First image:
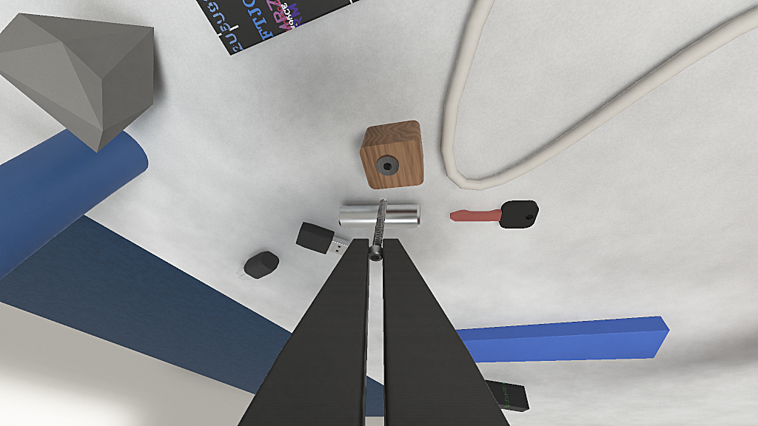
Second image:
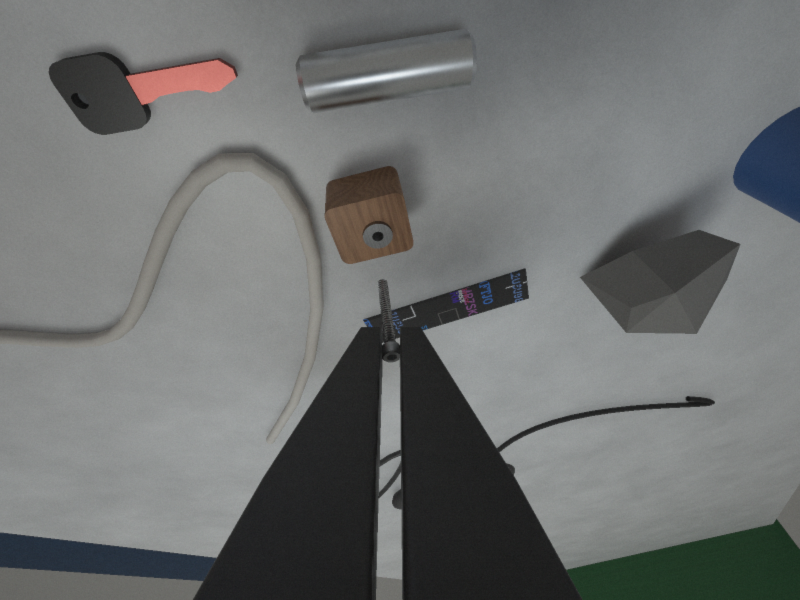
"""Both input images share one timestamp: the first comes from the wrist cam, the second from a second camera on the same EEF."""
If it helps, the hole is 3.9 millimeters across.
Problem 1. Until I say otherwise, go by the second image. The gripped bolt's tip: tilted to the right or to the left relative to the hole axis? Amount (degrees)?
0.0 degrees
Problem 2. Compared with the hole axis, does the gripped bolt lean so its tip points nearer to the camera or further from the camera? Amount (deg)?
0.0 degrees
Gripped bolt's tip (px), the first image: (383, 201)
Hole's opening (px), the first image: (387, 166)
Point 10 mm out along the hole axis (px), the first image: (385, 180)
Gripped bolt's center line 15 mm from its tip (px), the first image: (379, 230)
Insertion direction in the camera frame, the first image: [0.11, -0.69, 0.72]
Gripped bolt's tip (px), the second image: (382, 282)
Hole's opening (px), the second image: (377, 236)
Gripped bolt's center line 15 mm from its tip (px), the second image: (387, 321)
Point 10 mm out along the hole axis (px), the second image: (380, 255)
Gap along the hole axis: 23.0 mm
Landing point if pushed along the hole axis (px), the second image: (376, 235)
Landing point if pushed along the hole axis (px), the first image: (388, 167)
